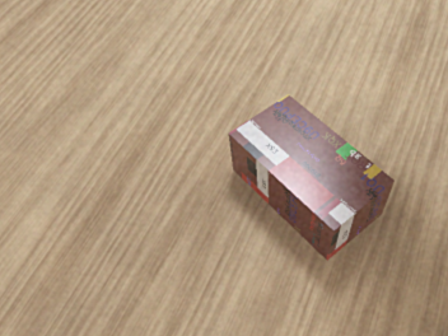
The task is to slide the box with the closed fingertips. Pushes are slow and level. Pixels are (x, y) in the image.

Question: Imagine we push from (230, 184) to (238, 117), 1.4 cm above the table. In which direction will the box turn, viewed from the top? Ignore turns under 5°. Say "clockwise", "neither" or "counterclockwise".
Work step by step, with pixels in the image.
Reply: In the image, it goes mostly up.
The center of mass is at (307, 174). Projected to the push's height, it's at (306, 180).
The push's line passes left of the center of mass.
Pushing up, left of the center of mass, turns it clockwise.
Answer: clockwise
